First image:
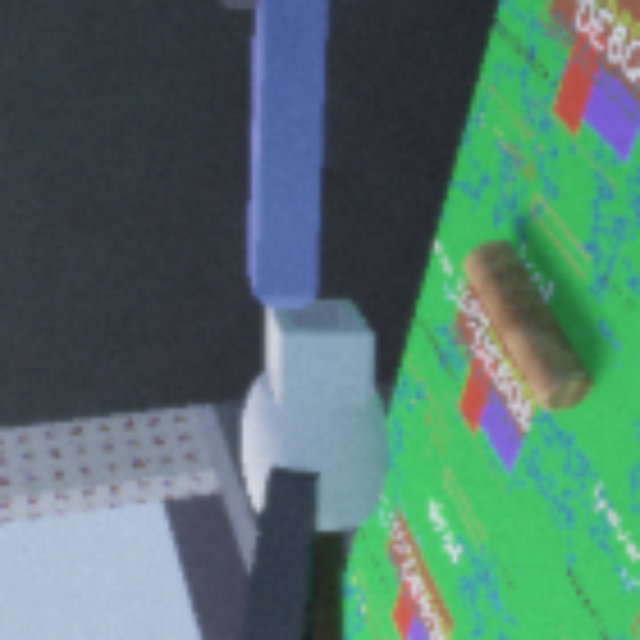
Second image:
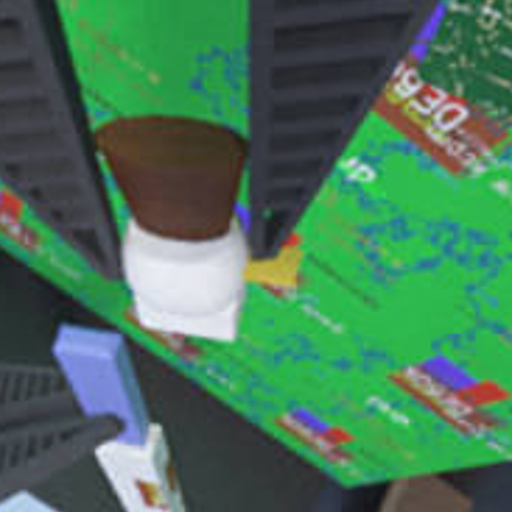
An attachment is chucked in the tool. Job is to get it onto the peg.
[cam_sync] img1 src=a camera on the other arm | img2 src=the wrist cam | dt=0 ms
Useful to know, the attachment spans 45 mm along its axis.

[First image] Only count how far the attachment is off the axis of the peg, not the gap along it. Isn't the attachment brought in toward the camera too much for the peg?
No
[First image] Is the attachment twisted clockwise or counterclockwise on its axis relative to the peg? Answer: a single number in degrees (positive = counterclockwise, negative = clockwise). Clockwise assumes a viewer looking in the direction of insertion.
0
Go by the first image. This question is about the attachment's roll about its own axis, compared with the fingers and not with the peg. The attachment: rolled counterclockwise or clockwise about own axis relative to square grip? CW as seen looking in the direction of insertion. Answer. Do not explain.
Clockwise
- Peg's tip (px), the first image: [280, 297]
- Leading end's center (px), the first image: [317, 314]
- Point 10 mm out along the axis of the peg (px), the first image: [277, 384]
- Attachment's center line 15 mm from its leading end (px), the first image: [314, 424]
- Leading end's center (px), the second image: [193, 308]
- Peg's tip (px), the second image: [85, 338]
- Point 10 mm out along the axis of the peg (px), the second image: [75, 313]
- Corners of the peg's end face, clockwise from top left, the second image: [65, 327], [111, 335], [106, 348], [60, 340]
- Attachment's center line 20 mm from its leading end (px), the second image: [184, 247]
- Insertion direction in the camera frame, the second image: [0.13, 0.41, 0.90]
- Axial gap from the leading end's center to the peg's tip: 7.3 mm
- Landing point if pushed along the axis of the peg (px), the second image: [195, 327]
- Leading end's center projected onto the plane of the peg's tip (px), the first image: [319, 260]
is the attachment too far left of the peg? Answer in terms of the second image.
no
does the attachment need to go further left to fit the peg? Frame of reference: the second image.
yes
